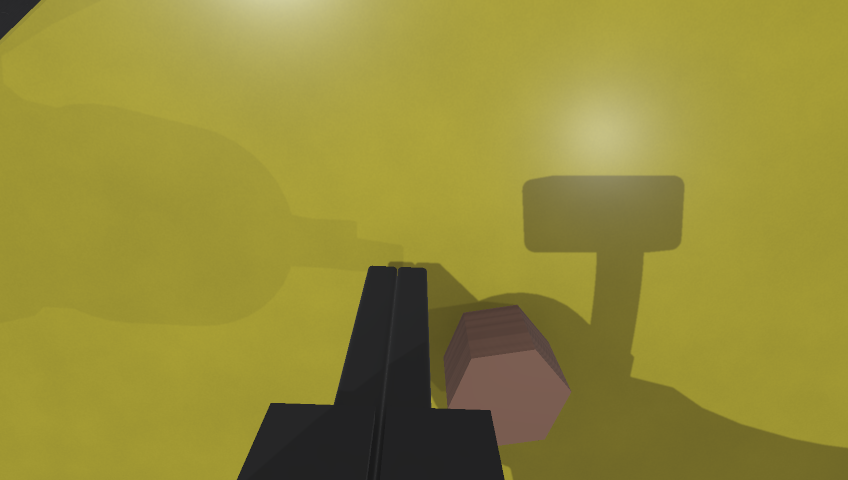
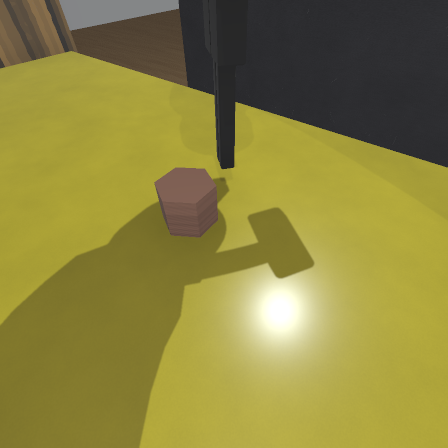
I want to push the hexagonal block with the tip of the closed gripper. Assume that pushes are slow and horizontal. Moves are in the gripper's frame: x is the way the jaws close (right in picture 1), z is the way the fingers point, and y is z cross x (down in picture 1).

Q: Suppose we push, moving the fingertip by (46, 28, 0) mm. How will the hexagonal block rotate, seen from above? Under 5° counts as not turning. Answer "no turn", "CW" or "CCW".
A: CW

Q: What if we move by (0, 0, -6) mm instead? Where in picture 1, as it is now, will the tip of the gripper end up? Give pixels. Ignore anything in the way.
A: (396, 288)
